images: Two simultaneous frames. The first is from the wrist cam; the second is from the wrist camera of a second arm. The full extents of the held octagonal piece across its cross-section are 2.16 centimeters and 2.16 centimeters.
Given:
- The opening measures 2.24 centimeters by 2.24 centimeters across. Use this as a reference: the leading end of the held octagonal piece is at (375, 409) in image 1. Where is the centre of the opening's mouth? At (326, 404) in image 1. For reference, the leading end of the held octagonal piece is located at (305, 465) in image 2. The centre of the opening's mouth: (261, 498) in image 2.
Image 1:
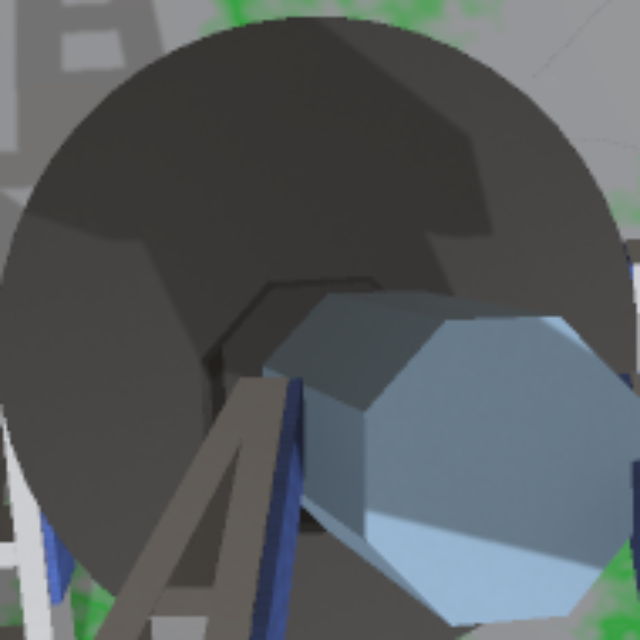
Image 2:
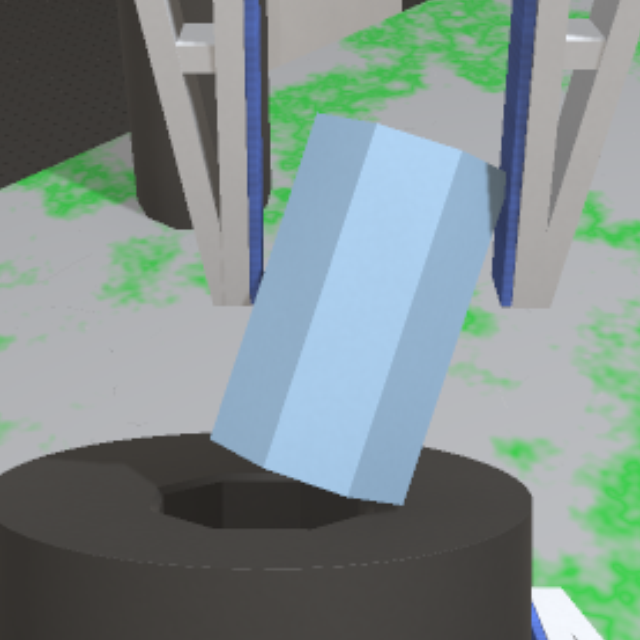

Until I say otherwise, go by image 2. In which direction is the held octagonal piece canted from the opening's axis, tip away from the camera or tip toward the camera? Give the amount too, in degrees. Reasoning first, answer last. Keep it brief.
If it were straight, the held octagonal piece would be seen about 77° from end-on
It's seen about 81° from end-on
Its back end leans 81 - 77 = 4° away from the camera, so its tip points toward the camera
So: toward, 4°

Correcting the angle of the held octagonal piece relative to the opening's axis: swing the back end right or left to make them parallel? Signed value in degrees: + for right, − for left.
-18

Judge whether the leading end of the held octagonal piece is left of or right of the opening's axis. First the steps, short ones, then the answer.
Tip at (305, 465), opening at (261, 498)
Gap along the axis ≈ 3.8 mm
Pushed straight in, it lands at (305, 499)
Its miss has a component of 44.0 px right
Scale that way ≈ 9.07 px/mm
Offset = 44.0 / 9.07 = 4.9 mm
So: right

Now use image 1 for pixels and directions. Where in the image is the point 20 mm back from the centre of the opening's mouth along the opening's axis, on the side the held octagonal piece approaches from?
(308, 449)

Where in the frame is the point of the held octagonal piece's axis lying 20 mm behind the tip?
(439, 437)

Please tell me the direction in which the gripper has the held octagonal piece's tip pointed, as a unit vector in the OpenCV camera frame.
[-0.28, 0.15, 0.95]

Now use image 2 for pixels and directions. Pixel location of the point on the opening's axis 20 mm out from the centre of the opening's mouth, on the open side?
(261, 317)

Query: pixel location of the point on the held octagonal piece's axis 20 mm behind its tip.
(362, 292)

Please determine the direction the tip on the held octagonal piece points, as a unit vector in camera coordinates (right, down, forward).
[-0.31, 0.95, 0.02]

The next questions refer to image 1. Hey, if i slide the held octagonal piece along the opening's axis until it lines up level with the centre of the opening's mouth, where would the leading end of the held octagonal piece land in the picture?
(376, 401)

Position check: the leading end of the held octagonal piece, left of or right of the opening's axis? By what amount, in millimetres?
right, 4.8 mm

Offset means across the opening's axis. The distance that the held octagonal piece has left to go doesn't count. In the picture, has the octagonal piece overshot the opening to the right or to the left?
It has overshot to the right.
